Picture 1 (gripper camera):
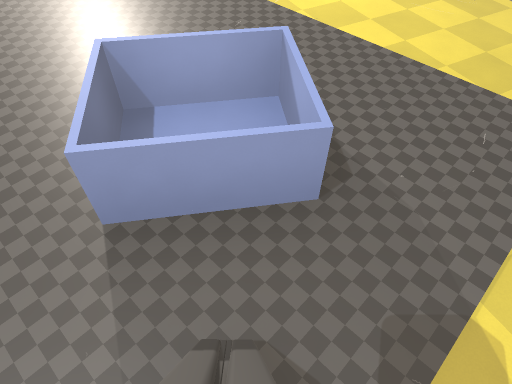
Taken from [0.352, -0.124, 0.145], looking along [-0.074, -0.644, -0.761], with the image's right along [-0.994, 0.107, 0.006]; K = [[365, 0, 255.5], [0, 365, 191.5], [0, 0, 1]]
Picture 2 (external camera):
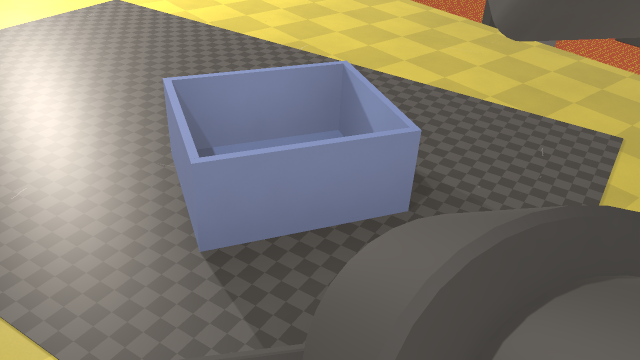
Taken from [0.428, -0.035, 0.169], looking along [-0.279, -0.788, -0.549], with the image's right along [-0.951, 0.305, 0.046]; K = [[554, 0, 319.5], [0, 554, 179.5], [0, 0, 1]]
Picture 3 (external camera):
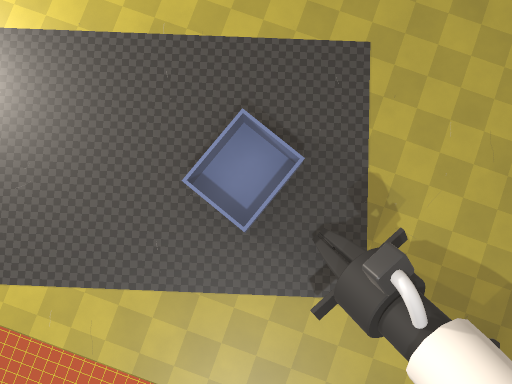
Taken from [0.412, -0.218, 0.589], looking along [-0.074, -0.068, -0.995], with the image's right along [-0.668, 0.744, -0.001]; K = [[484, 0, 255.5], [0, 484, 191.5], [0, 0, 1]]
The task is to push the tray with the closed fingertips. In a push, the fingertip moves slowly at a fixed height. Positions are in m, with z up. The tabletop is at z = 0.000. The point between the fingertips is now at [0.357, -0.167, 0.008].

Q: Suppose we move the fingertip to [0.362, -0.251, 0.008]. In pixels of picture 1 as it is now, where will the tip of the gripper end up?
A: [208, 179]

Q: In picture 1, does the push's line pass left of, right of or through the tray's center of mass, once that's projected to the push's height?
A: Through it

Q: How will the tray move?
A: It slides along with almost no turn.

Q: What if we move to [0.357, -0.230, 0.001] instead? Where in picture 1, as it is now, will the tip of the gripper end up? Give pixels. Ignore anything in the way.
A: [220, 220]
